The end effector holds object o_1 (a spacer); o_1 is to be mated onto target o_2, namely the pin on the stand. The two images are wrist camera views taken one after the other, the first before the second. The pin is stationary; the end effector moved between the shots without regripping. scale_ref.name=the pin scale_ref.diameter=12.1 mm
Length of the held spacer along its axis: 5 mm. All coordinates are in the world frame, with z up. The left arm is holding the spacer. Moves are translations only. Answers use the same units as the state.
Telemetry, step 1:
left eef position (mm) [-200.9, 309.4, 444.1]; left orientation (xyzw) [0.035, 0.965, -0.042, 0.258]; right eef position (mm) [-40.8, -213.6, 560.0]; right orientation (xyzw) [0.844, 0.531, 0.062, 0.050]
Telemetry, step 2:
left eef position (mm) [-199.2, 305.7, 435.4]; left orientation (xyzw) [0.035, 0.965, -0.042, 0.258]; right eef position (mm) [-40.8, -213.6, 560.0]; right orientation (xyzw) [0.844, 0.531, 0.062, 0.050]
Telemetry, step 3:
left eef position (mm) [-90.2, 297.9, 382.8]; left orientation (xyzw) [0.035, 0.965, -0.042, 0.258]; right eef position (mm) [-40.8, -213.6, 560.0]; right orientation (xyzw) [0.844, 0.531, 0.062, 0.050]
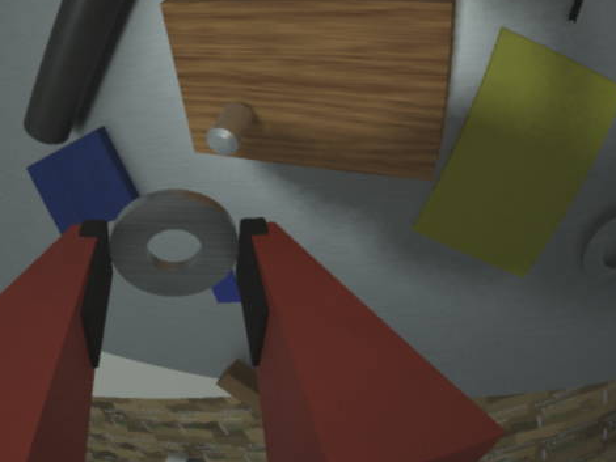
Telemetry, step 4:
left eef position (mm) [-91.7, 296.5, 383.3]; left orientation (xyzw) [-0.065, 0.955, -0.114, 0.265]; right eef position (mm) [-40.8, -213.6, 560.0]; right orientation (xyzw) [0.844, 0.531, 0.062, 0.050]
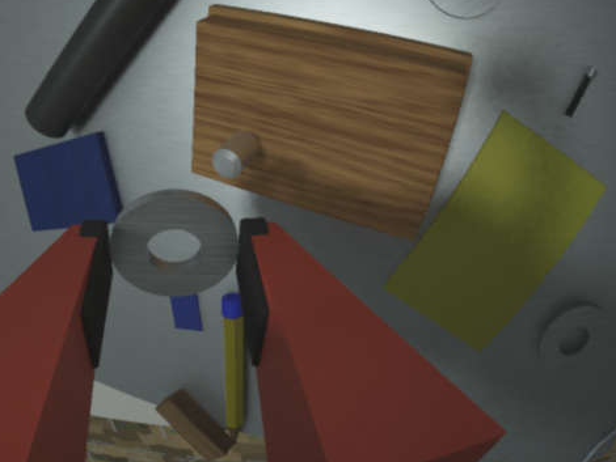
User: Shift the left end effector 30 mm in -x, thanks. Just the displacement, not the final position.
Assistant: [-30.0, 0.0, 0.0]
